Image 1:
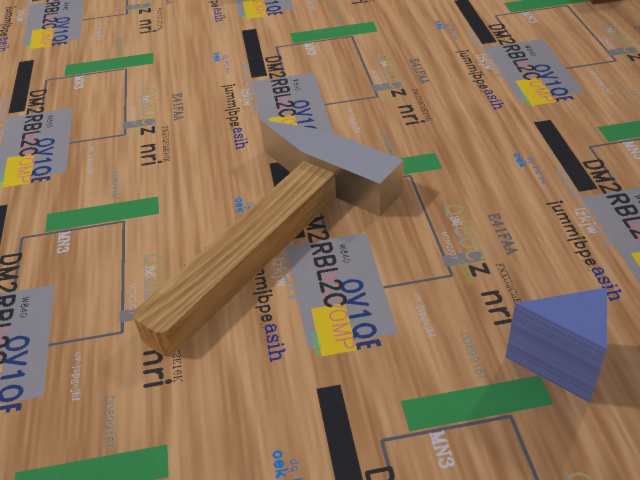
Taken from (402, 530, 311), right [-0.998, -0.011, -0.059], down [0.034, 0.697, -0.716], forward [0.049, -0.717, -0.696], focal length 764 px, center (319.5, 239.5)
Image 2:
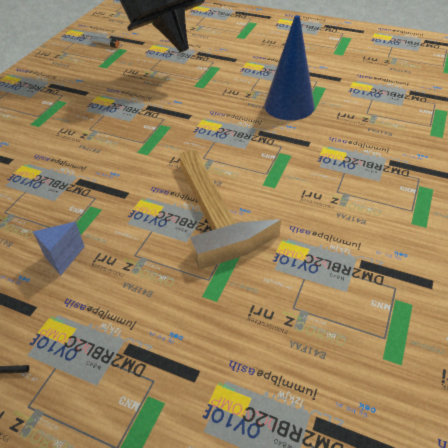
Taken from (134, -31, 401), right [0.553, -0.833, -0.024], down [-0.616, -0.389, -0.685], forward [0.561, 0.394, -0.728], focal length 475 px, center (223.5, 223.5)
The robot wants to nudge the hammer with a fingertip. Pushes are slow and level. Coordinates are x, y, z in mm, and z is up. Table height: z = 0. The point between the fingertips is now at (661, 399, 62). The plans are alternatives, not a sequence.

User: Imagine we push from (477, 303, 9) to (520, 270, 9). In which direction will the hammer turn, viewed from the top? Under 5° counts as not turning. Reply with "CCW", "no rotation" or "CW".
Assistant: CW

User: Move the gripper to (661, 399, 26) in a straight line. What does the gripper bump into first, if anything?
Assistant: Nothing

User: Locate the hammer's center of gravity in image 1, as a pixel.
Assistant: (329, 172)

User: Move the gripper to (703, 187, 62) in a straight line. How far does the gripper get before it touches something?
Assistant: About 141 mm

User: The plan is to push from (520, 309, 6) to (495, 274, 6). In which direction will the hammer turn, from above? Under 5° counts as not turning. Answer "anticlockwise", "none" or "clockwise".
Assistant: none

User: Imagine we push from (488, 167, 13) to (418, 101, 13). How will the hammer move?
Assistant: It slides, and turns clockwise by about 45° (seen from above).

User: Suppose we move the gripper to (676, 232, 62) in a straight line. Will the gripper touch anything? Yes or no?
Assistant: Yes

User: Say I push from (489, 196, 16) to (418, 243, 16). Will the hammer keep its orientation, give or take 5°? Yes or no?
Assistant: No

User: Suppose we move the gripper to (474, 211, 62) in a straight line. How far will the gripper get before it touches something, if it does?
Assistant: All the way
